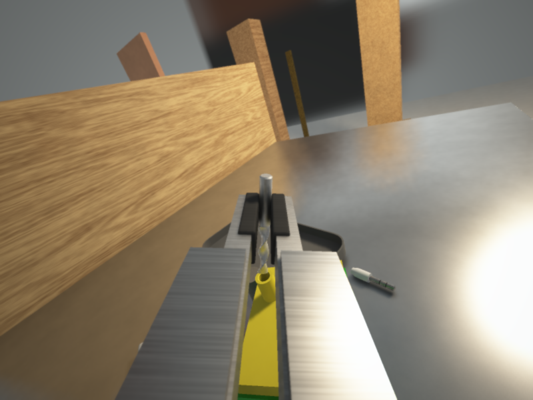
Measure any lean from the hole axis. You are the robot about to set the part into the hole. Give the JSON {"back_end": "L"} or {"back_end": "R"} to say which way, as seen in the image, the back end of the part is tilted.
{"back_end": "R"}
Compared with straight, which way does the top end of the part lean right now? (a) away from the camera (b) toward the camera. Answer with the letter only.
b
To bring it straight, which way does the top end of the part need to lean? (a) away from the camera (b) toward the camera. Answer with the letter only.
a
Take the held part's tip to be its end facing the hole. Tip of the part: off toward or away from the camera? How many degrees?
Away, 6°
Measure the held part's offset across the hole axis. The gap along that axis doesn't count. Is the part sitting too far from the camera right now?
No
